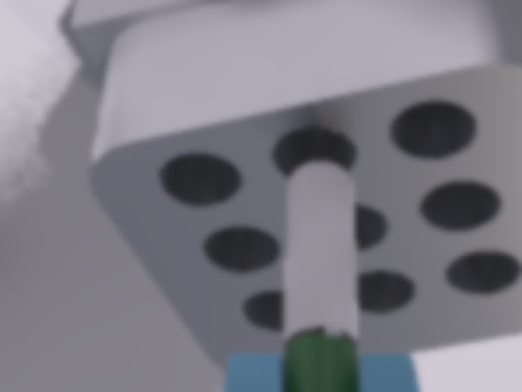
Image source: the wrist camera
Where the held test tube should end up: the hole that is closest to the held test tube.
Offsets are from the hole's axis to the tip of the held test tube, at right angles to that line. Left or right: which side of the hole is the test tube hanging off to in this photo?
right
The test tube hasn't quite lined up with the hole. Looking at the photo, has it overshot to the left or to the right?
It has overshot to the right.
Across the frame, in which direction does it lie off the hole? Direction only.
right
